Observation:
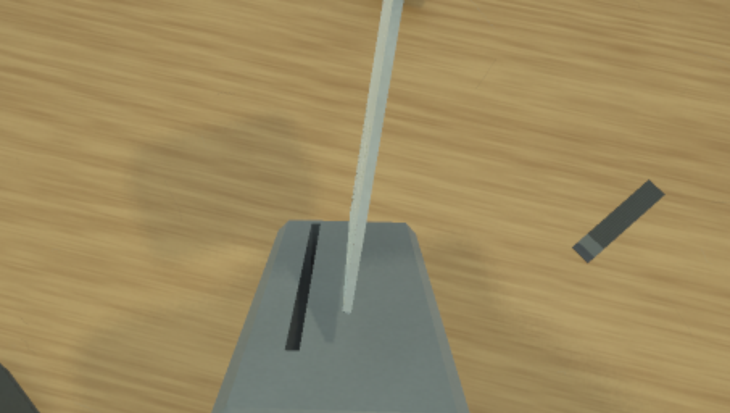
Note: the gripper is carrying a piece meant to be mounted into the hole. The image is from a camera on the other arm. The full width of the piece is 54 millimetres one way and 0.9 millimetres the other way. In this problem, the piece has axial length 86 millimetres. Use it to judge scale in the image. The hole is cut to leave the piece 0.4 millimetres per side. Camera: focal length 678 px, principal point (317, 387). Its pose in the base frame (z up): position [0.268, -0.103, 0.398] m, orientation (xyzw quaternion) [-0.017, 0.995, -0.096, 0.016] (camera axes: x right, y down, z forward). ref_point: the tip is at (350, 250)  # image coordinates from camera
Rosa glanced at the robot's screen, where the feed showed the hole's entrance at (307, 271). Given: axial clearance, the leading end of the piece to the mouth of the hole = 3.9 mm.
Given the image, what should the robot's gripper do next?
Tilt the piece's tail end 7° left and 3° towards the camera, pivoting on its tip. Shift the piece 6 mm left and 2 mm away from the camera. Then slide it straight in.
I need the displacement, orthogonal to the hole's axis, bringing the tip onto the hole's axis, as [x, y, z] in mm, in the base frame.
[6.1, -1.5, -1.8]
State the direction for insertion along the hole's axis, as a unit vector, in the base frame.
[0.00, 0.78, -0.63]
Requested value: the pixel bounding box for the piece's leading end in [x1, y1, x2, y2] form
[342, 214, 354, 310]
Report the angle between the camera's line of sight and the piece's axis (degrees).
76°
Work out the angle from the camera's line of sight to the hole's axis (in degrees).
72°
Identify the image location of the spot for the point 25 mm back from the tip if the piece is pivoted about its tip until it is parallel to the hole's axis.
(357, 50)
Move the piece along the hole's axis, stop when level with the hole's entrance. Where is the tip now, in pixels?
(349, 277)
